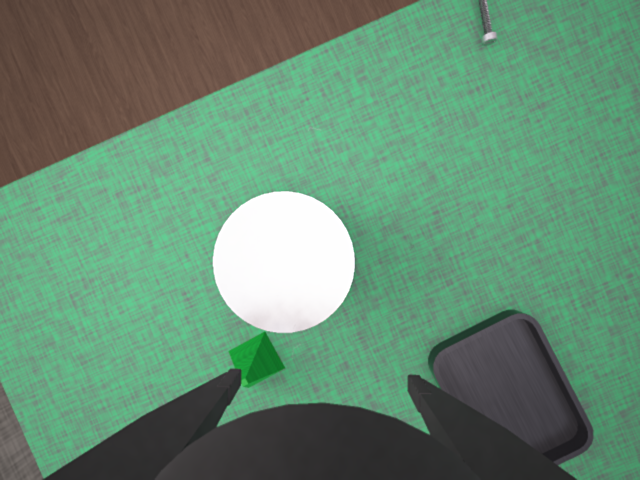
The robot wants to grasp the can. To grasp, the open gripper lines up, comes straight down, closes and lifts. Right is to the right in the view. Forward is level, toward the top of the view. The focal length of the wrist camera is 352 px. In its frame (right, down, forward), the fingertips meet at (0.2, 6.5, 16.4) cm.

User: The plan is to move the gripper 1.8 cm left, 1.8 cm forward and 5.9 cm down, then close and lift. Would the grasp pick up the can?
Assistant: No

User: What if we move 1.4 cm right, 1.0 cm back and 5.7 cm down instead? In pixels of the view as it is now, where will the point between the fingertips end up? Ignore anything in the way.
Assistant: (346, 358)

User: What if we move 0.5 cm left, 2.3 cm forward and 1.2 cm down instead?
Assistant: (313, 323)

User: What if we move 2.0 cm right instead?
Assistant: (368, 380)

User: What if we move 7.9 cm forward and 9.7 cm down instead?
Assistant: (325, 218)

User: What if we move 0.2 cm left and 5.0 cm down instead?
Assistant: (321, 346)

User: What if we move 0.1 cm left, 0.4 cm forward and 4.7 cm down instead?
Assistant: (323, 341)

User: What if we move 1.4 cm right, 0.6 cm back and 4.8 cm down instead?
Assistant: (347, 357)

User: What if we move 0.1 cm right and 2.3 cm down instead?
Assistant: (326, 361)
